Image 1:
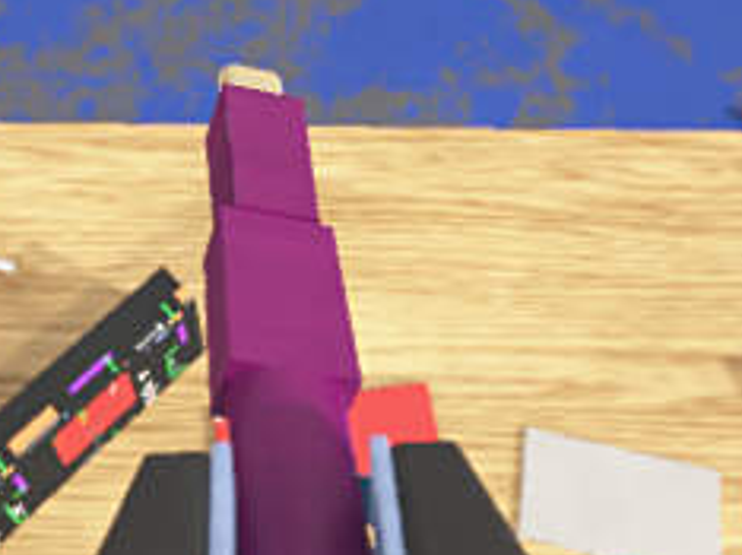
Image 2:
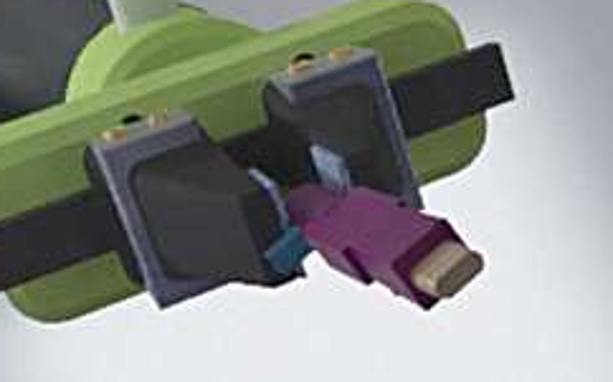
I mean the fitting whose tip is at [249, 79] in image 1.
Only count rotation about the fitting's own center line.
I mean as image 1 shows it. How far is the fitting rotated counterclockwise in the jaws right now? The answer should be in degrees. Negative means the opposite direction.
-19

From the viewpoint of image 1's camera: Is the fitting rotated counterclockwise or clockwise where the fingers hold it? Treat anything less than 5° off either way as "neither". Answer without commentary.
clockwise
